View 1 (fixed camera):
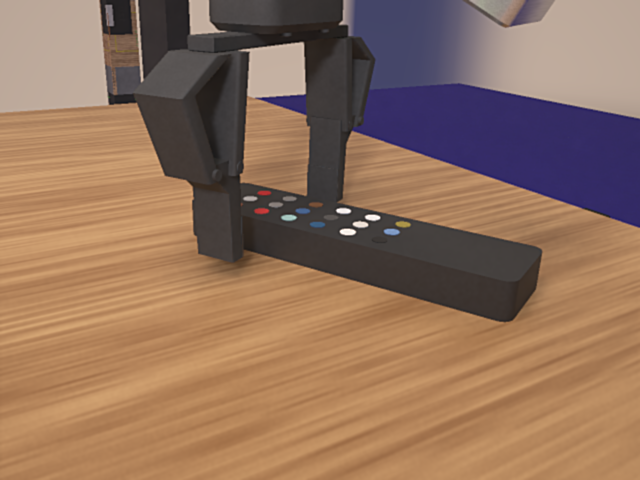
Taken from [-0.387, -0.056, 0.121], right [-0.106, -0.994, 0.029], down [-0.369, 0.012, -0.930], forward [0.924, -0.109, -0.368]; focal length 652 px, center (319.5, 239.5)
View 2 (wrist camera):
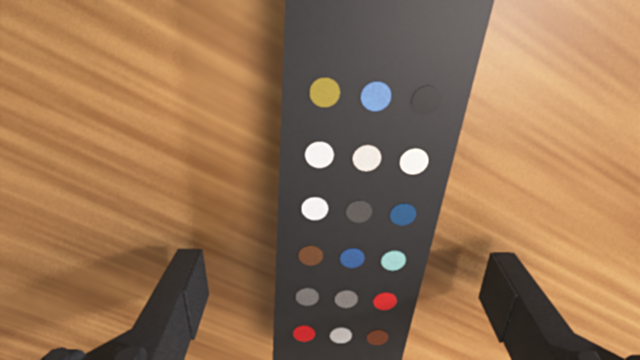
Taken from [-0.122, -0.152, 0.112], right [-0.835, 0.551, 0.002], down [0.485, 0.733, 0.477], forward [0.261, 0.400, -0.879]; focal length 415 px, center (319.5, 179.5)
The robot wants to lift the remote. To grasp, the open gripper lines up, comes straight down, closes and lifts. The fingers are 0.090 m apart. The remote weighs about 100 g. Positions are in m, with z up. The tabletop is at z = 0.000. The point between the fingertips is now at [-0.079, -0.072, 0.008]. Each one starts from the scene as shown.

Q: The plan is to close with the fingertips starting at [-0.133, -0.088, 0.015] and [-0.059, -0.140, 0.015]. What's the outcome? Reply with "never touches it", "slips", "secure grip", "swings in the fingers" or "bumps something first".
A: secure grip

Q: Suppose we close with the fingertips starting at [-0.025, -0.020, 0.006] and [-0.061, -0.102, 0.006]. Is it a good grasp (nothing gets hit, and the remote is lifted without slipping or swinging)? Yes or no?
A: No
